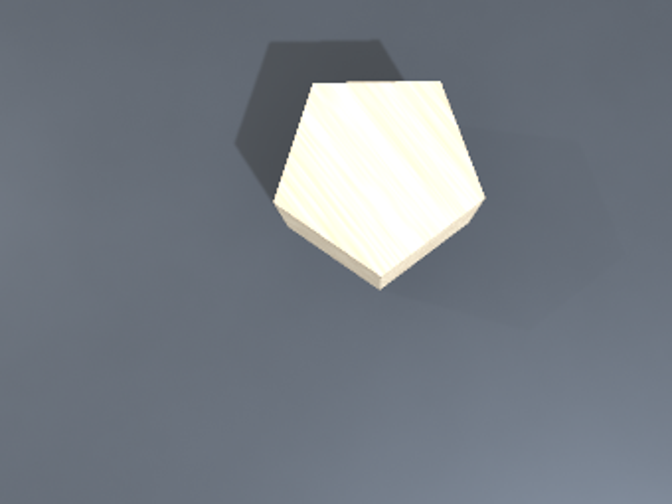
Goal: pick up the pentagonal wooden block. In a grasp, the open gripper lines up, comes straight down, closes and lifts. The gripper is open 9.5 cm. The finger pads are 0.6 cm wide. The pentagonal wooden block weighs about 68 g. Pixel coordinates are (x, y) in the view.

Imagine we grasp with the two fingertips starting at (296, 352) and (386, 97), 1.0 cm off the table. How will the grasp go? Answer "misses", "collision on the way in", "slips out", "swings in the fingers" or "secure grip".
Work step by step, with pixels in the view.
Way in: clear.
The fingers overlap it by 3.1 cm from their tips.
Width at the pads: 5.3 cm
Once gripped, the pads press on it about 20° from head-on.
Weight: about 68 g
Center of mass: (377, 182), 0.8 cm horizontally from the middle of where it's gripped
The pads can hold that.
Answer: secure grip
